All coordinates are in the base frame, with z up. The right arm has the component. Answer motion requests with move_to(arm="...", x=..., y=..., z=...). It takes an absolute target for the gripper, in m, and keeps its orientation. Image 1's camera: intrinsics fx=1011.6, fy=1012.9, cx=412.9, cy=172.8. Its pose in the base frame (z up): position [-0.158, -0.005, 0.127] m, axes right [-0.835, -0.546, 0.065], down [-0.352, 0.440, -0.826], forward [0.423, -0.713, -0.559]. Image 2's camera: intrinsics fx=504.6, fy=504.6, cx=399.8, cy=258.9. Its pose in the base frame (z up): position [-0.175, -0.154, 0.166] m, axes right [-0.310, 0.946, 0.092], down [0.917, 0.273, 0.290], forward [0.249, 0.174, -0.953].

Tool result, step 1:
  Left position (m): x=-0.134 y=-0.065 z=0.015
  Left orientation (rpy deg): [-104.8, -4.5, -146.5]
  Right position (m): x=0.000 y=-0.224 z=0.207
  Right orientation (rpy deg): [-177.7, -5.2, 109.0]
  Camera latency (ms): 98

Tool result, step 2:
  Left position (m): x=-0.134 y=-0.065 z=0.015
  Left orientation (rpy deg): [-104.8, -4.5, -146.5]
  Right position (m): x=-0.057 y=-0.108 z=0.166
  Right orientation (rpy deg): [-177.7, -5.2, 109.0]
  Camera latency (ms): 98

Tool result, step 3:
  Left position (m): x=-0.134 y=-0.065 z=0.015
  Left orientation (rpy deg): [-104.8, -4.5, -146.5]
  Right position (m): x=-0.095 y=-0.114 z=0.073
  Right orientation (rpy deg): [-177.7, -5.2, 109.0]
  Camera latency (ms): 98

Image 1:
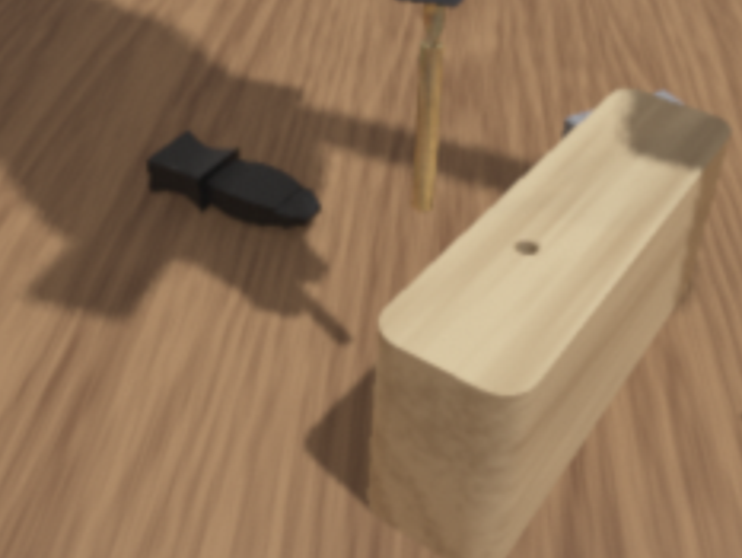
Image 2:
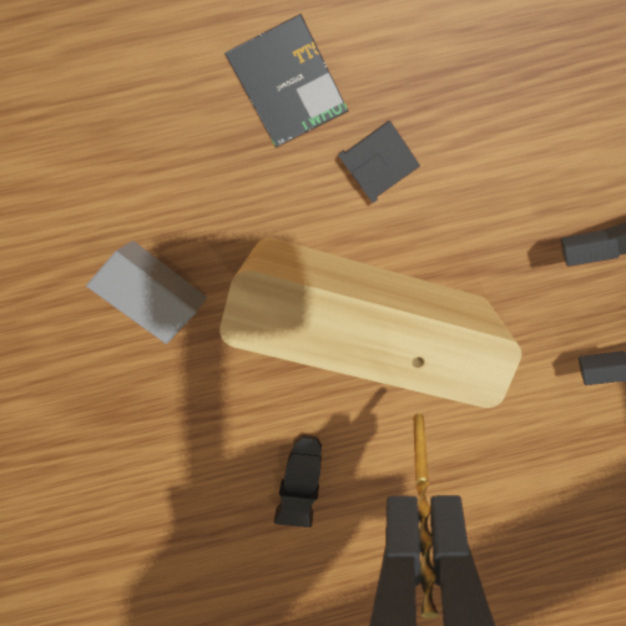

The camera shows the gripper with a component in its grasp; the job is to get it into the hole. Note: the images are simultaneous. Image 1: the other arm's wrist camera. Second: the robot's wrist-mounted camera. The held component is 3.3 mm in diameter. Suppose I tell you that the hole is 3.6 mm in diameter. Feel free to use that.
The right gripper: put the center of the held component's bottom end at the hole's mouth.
move_to(arm="right", x=-0.110, y=-0.119, z=0.070)
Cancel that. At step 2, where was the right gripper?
x=-0.057 y=-0.108 z=0.166
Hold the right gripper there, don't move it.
move_to(arm="right", x=-0.095, y=-0.114, z=0.073)
